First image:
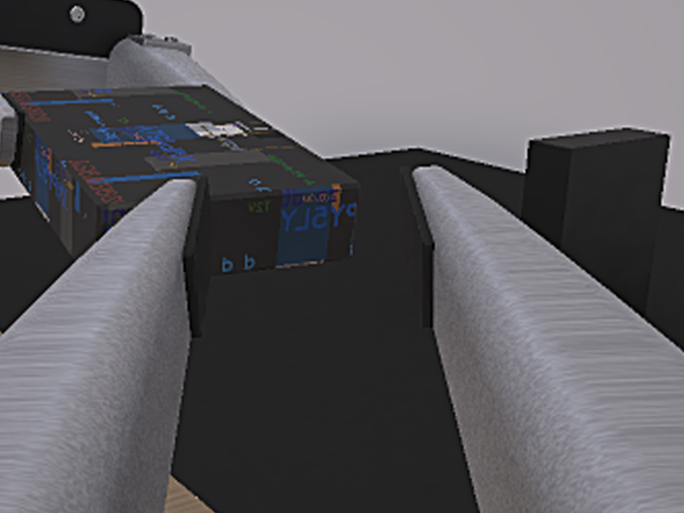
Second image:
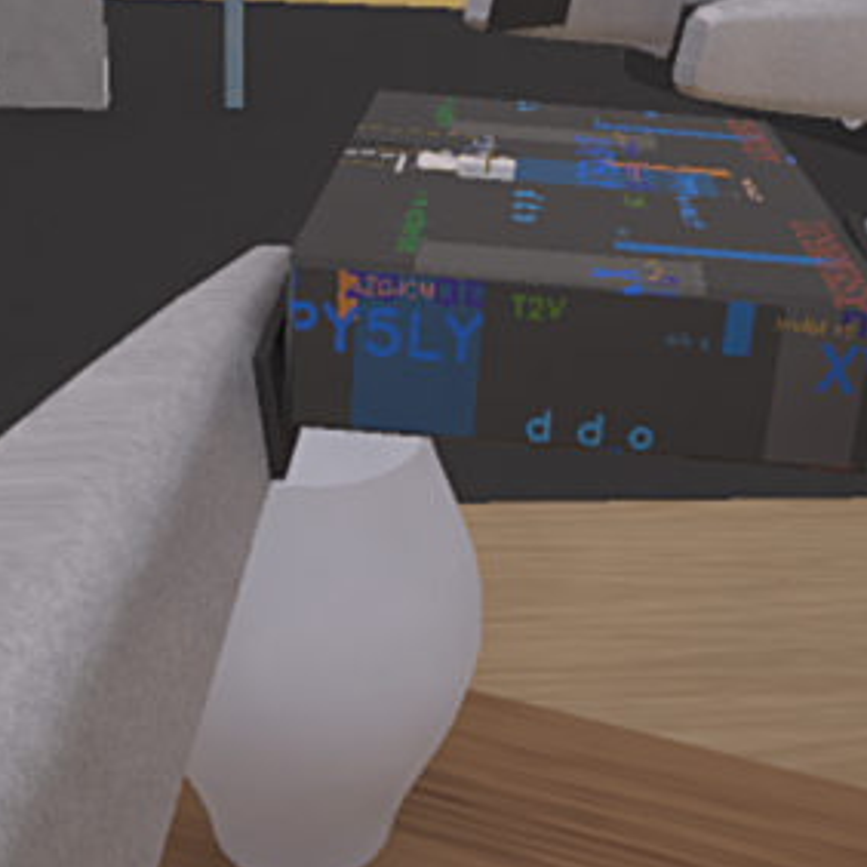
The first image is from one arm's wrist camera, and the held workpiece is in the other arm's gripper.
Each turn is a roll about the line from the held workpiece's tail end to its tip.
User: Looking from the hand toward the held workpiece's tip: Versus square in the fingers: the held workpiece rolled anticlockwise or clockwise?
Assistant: Clockwise
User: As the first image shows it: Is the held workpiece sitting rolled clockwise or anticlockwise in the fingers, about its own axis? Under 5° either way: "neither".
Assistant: Anticlockwise
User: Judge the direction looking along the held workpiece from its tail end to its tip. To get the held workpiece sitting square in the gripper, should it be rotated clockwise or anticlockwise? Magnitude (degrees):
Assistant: Anticlockwise, 8.1°
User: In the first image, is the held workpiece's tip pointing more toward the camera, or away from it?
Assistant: Toward
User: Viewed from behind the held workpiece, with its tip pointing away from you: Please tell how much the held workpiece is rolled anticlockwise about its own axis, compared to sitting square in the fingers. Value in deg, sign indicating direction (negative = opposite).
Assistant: -8.1
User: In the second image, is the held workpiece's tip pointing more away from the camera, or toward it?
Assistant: Away
